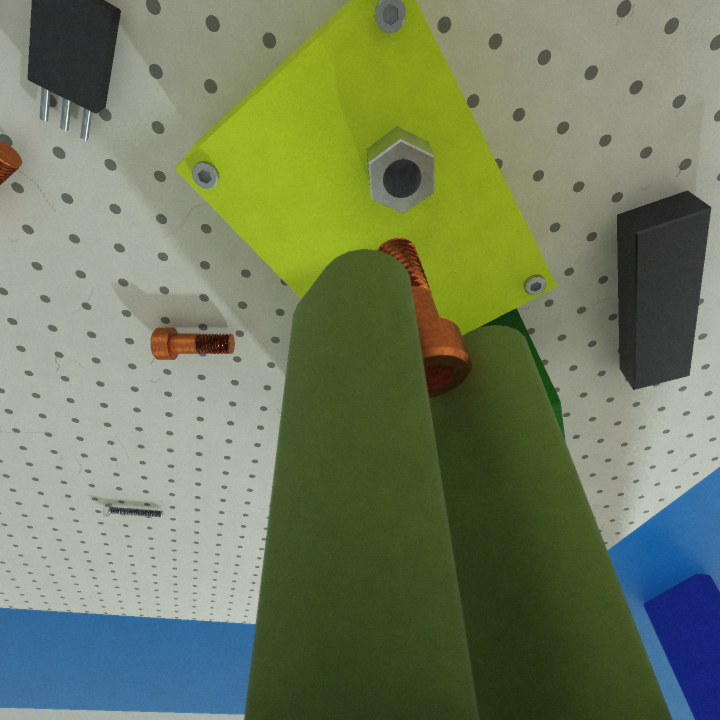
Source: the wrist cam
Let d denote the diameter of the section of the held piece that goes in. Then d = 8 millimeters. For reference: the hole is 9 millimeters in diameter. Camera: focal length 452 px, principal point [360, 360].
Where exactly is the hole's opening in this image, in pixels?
[402, 179]
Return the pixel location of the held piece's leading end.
[395, 254]
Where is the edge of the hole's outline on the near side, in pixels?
[398, 159]
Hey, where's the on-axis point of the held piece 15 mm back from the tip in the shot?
[412, 311]
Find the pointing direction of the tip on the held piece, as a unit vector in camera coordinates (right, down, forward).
[-0.14, -0.78, 0.61]
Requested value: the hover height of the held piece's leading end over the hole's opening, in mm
31.3 mm
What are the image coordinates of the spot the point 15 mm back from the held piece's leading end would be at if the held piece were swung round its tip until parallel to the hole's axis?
[402, 300]
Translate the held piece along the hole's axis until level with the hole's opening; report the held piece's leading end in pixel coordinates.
[385, 188]
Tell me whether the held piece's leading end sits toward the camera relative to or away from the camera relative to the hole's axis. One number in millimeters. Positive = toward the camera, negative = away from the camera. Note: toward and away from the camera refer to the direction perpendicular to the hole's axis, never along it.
-1.2
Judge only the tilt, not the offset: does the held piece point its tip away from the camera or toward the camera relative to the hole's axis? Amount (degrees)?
Toward, 11°
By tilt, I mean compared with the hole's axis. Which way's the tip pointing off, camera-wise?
Toward the camera.
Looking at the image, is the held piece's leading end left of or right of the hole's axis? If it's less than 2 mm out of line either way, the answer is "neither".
Left
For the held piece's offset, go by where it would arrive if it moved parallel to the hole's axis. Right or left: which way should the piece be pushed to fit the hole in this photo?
It should be pushed to the right.
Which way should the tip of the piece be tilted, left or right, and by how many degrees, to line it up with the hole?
Right, 4 degrees
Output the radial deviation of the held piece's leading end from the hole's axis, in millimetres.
4.5 mm
